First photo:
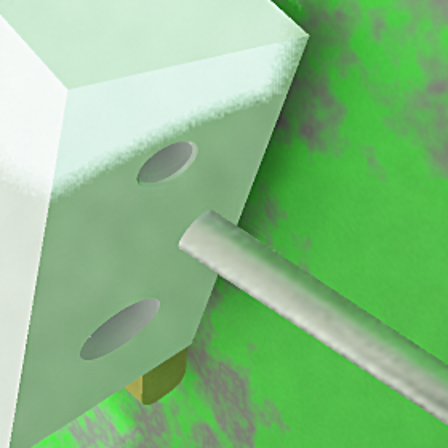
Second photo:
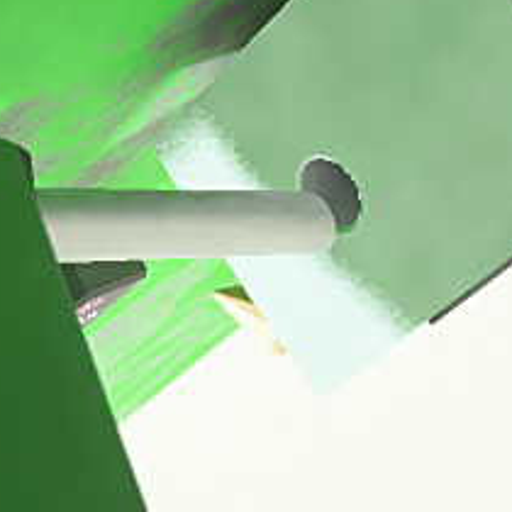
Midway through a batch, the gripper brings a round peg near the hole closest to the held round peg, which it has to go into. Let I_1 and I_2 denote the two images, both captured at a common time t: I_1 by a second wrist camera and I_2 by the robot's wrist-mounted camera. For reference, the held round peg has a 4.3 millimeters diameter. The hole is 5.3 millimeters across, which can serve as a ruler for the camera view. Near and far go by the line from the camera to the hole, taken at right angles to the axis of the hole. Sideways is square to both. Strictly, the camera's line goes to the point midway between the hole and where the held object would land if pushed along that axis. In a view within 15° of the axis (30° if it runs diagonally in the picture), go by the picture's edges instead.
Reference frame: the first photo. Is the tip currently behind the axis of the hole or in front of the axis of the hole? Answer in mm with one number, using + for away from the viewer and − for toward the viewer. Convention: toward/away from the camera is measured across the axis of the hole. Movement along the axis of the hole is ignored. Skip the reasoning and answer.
1
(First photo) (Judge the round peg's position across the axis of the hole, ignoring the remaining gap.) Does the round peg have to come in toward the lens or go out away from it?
in
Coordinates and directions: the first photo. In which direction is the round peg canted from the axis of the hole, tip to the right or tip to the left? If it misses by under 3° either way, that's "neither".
Left
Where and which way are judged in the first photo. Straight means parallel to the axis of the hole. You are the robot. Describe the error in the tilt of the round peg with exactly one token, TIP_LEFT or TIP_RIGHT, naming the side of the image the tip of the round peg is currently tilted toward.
TIP_LEFT
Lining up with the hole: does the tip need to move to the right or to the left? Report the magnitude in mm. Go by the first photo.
Right, 2 mm
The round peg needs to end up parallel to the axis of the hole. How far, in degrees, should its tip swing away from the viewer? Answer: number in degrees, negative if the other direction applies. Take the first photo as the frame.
8.5
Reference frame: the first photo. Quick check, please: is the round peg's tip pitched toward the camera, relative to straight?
Yes
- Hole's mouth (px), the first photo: (168, 164)
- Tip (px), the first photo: (196, 229)
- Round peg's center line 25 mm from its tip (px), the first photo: (413, 372)
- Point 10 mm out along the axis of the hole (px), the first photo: (230, 232)
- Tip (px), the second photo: (312, 221)
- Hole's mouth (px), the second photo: (328, 193)
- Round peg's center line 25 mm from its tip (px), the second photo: (79, 224)
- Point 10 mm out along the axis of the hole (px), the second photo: (271, 226)
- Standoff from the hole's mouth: 7 mm
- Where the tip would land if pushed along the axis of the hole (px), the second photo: (351, 198)
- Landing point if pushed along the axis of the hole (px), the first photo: (152, 180)
